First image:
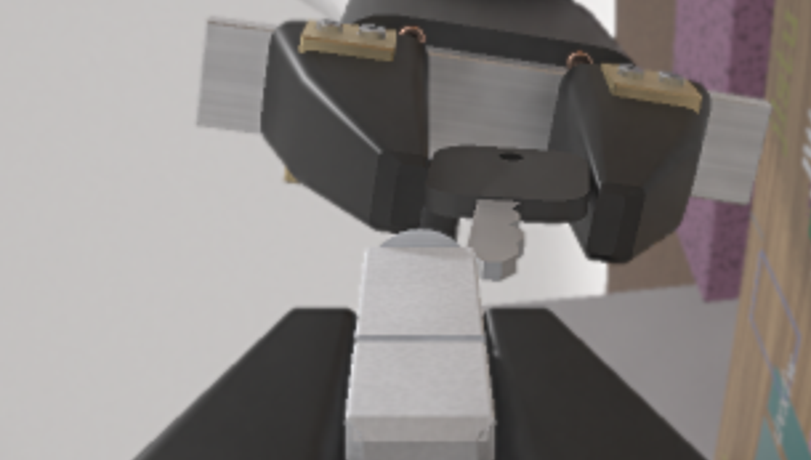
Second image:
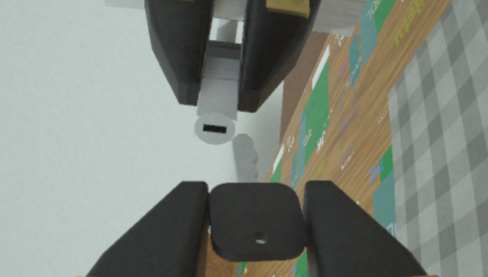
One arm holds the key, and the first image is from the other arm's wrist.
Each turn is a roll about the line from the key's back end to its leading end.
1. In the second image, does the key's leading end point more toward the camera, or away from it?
Away
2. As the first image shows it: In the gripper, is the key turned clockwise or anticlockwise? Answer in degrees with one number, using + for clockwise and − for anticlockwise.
-7
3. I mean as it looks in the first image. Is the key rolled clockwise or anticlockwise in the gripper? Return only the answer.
Anticlockwise
